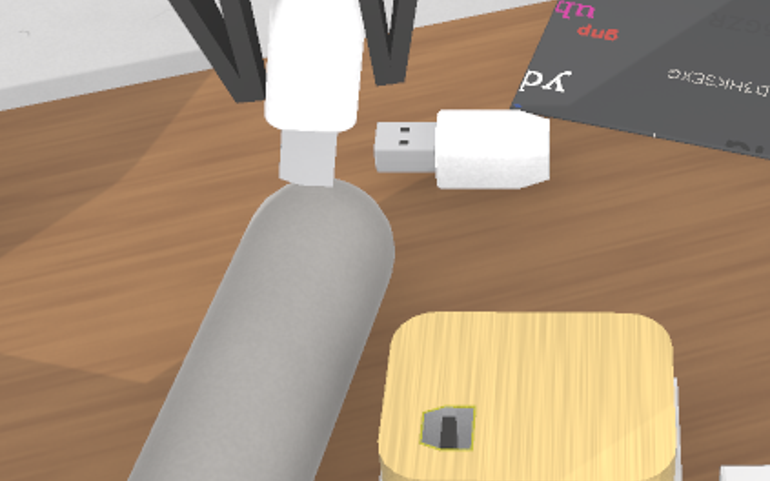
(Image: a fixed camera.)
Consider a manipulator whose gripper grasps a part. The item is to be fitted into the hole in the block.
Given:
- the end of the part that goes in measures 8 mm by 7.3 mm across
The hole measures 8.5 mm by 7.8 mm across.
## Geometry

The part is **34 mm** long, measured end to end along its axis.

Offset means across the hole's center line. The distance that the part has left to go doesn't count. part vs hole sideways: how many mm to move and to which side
16.8 mm, right

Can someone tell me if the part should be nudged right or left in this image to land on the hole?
It should be nudged right.

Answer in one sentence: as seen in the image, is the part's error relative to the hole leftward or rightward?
Its error is leftward.

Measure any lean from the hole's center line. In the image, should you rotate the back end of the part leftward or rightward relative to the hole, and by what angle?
Leftward, 8°

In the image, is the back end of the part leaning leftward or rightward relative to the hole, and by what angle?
Rightward, 8°

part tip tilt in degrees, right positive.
-8

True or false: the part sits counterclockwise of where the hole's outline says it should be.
True.

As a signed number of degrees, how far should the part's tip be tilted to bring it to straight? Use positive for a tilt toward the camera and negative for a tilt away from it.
+3°

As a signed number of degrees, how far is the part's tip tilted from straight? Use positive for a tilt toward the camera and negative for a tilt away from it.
-3°

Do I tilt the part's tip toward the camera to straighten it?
Yes.
